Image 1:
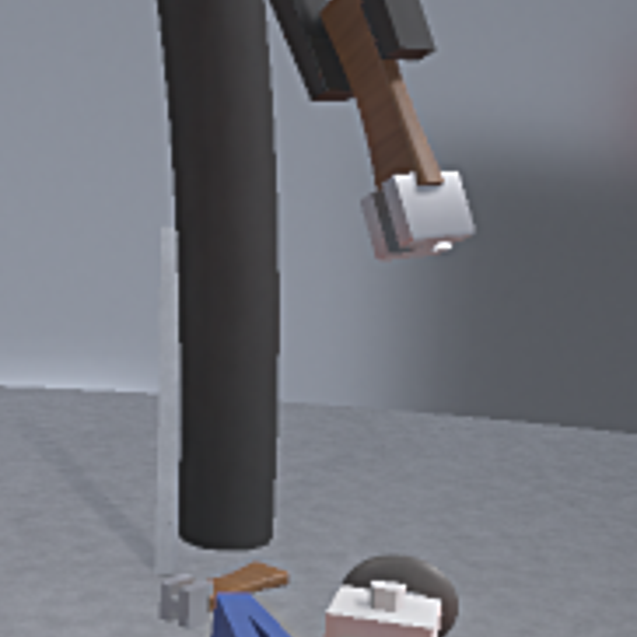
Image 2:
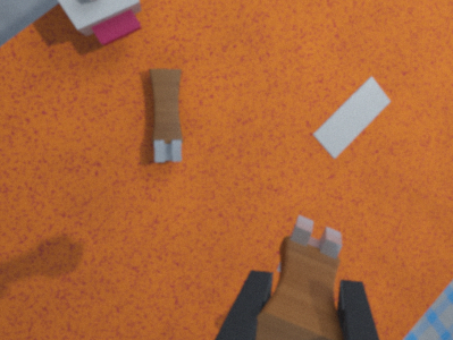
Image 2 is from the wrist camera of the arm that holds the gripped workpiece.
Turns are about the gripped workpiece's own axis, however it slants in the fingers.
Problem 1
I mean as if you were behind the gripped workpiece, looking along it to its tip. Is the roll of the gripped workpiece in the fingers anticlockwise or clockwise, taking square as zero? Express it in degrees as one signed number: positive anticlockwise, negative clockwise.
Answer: -17
